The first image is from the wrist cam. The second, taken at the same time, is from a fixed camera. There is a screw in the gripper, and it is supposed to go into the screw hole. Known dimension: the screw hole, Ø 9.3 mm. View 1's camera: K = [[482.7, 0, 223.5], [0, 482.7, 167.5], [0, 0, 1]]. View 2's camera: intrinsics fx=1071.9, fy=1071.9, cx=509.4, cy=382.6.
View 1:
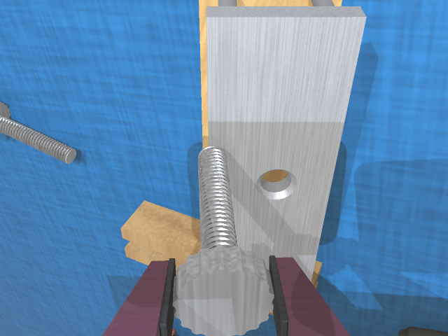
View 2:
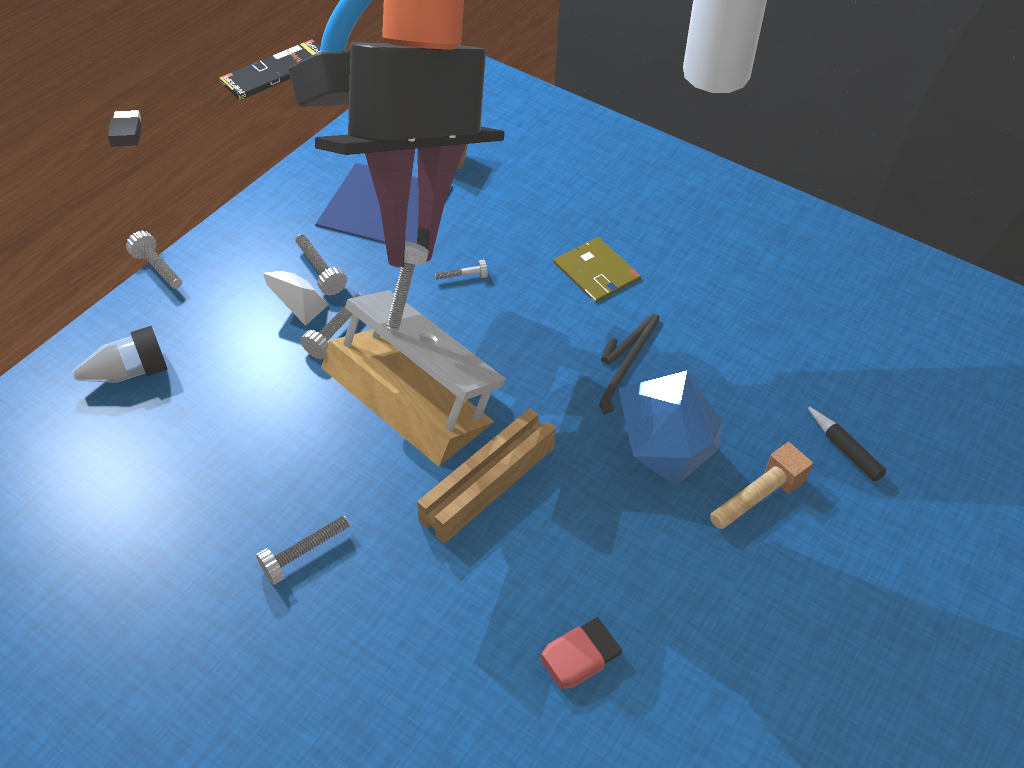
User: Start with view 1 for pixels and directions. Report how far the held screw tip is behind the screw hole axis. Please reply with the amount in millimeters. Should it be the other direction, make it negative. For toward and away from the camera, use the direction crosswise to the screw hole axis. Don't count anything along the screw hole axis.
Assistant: -15.5
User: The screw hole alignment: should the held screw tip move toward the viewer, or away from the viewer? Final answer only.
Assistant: away
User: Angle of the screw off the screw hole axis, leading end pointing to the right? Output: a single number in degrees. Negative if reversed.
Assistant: -3
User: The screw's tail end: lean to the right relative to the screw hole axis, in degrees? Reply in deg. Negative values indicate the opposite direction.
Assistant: 3
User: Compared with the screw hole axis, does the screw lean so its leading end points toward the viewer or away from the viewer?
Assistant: away
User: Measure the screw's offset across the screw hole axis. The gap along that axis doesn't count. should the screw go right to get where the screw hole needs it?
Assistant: yes
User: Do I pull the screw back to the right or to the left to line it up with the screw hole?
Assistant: right
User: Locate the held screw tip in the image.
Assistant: (212, 157)
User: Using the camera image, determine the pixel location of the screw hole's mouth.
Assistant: (276, 184)
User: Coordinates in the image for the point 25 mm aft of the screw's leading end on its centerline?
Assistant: (216, 215)
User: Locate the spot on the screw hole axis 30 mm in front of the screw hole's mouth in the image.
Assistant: (288, 265)
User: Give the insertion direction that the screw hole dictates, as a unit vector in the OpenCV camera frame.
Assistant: [-0.02, -0.65, 0.76]
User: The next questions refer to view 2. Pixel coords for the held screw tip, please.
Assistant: (392, 327)
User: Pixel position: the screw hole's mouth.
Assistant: (428, 338)
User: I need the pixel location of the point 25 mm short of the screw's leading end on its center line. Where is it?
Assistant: (402, 289)
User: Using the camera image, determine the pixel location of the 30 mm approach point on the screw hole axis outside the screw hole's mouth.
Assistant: (443, 296)
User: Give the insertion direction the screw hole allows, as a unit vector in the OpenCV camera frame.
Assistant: [-0.33, 0.81, 0.49]
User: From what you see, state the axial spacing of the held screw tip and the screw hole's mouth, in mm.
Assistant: 3.2 mm
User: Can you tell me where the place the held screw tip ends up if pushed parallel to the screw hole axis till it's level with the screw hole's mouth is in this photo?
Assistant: (391, 332)
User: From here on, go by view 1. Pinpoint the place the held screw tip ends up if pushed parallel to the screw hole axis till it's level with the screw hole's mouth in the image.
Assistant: (212, 149)
